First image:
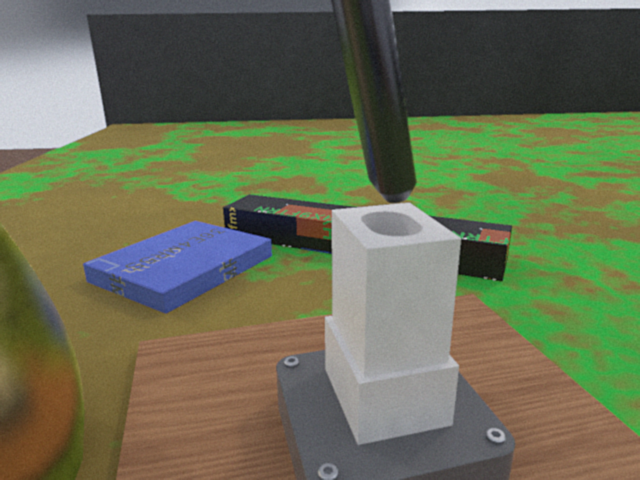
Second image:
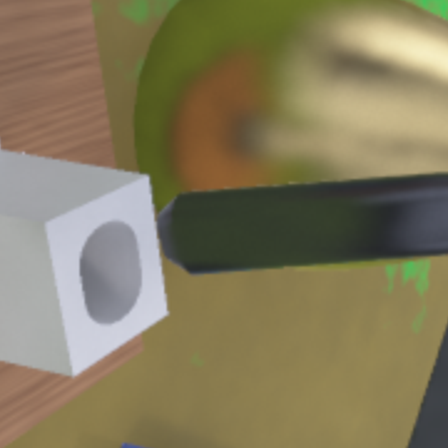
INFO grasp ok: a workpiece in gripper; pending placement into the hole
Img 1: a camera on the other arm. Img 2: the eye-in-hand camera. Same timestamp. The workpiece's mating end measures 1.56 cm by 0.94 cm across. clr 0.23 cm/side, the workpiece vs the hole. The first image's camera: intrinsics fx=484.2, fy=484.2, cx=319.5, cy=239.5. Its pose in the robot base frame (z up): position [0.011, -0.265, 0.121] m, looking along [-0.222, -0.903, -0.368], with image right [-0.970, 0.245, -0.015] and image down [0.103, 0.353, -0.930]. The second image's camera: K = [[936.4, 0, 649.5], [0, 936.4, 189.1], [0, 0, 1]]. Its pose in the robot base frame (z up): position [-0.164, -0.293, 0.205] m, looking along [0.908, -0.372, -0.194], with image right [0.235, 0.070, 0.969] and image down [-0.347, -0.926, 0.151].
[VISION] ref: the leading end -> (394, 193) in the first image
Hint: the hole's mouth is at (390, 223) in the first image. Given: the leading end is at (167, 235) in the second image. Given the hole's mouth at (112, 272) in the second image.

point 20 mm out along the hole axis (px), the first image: (394, 147)
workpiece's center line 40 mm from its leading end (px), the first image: (362, 17)
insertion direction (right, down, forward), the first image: [0.01, 0.93, 0.37]
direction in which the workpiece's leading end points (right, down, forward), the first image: [0.24, 0.81, 0.54]
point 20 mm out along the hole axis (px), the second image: (207, 291)
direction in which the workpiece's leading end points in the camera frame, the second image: [-1.00, 0.08, 0.00]
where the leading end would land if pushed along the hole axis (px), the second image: (117, 226)
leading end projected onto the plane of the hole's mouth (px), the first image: (392, 234)
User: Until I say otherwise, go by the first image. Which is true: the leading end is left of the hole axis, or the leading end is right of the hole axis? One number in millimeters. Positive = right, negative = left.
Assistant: 0.6
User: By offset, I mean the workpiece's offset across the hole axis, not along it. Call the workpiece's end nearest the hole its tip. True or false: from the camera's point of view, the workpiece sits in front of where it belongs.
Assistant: True
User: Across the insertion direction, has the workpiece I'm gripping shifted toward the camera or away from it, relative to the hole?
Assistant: It has shifted toward the camera.
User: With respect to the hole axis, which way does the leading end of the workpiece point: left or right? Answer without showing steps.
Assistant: right
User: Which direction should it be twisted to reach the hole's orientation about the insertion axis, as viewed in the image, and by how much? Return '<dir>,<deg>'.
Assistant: counterclockwise,3
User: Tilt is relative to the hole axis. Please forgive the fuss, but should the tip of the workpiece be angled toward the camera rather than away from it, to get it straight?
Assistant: Yes
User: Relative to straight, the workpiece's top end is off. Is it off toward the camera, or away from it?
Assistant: toward
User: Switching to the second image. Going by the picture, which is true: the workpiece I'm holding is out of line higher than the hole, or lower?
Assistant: higher
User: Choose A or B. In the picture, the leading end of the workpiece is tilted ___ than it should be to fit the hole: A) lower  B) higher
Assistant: A
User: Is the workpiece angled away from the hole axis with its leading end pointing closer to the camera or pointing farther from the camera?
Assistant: closer
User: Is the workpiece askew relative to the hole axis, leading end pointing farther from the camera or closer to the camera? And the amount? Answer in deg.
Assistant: closer, 9 deg
